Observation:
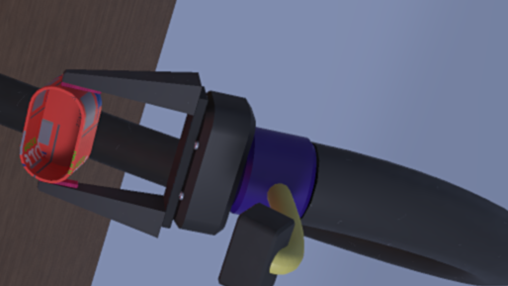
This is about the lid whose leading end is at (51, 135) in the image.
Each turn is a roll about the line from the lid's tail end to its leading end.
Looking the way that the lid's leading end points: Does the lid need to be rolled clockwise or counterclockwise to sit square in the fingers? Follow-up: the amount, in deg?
0°
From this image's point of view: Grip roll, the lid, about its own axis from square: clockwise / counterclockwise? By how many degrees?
0°
